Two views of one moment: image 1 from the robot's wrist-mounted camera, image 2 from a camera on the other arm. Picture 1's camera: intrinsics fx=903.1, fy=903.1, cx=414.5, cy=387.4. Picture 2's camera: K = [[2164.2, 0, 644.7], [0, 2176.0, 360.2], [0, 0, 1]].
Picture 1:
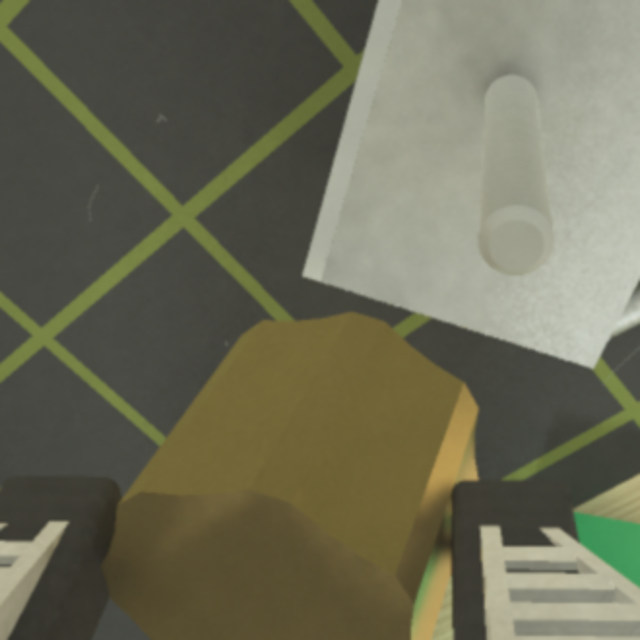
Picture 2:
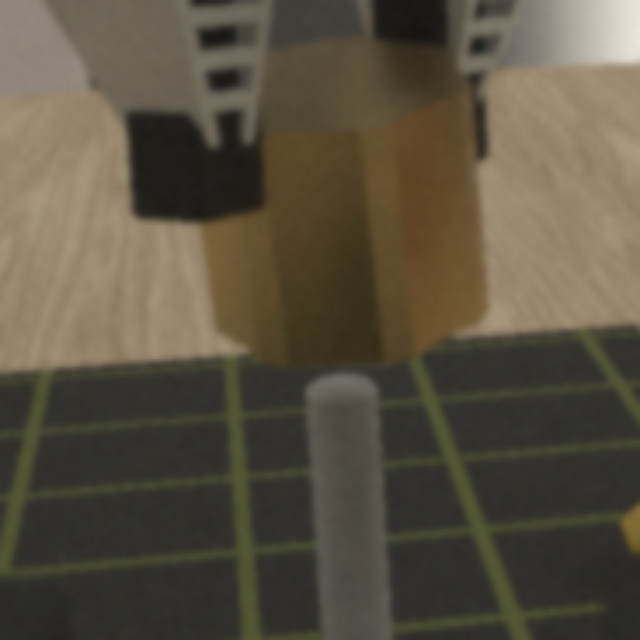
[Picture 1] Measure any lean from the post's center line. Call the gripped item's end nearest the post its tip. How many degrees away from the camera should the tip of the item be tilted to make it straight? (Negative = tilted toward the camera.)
5°

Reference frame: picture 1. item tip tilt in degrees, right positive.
10

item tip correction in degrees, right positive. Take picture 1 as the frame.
-10

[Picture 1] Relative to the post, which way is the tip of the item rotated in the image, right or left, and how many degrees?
Right, 10 degrees

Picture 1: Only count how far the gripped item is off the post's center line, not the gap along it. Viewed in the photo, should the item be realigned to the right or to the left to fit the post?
Right

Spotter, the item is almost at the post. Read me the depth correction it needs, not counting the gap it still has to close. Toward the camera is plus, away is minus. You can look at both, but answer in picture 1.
+15.4 mm

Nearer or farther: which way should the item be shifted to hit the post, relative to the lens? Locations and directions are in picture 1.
Nearer

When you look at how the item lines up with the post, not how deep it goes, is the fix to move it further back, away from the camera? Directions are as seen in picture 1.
No
